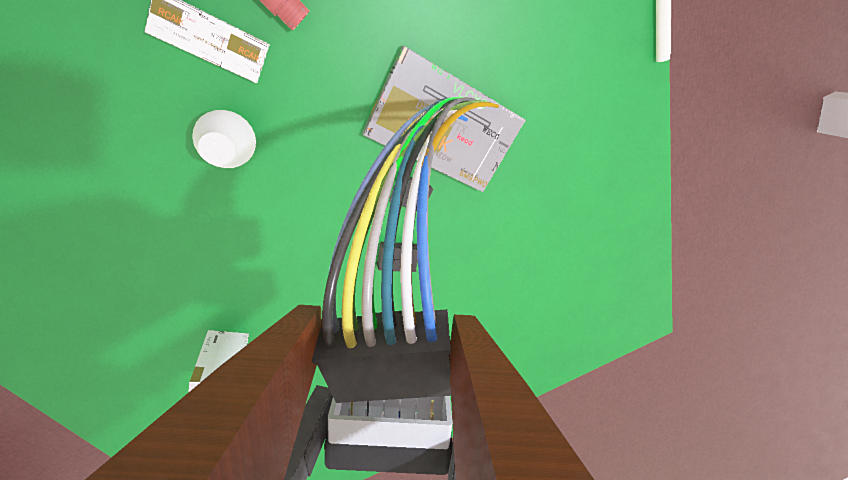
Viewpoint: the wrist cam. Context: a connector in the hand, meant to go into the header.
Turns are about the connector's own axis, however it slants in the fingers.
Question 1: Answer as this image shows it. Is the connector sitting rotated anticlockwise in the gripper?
yes
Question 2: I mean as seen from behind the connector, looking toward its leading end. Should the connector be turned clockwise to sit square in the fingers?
yes
